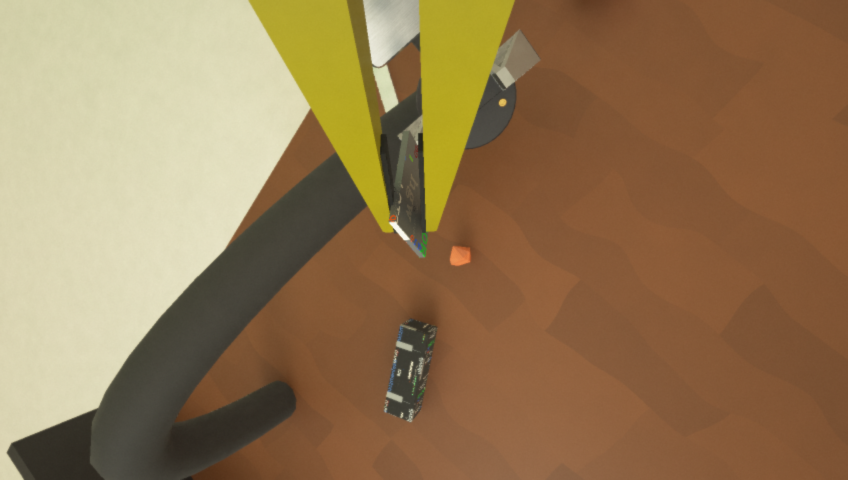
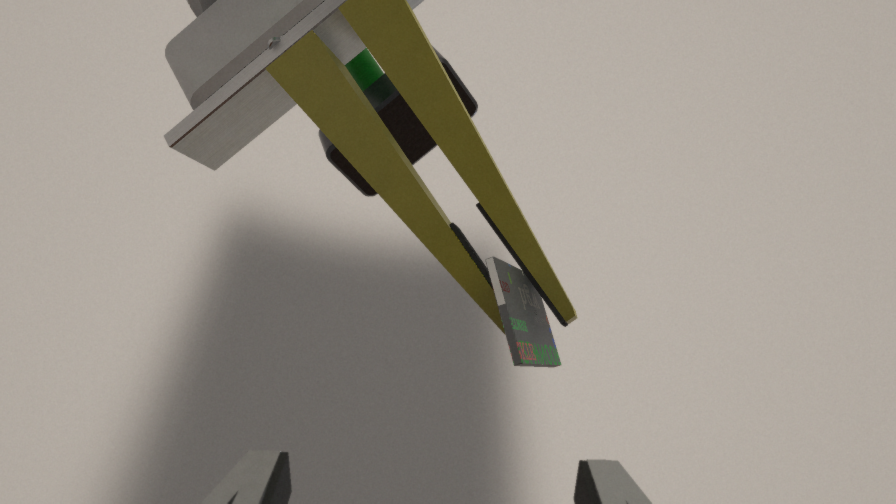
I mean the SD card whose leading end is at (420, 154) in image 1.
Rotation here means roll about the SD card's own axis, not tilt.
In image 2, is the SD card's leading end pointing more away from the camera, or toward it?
toward
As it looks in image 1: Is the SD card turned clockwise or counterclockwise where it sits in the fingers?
counterclockwise
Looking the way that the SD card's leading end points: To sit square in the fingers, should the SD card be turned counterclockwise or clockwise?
clockwise
